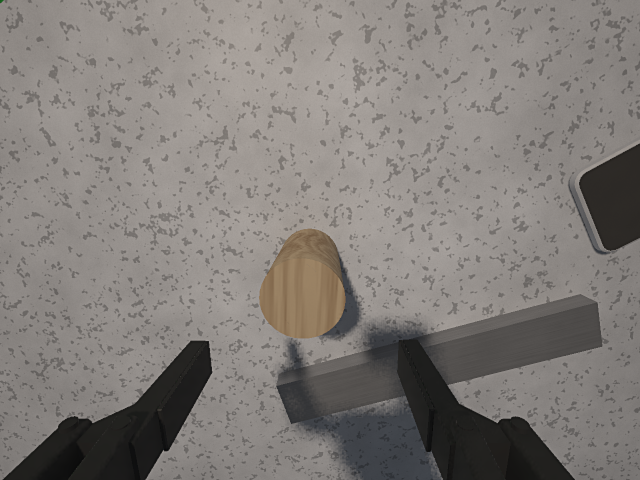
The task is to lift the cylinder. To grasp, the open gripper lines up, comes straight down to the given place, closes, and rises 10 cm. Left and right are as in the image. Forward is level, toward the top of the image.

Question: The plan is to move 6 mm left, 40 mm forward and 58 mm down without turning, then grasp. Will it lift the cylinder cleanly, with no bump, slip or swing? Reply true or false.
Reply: false

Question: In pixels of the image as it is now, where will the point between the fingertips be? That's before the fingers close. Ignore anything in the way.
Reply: [298, 238]

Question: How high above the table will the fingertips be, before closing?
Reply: 64 mm
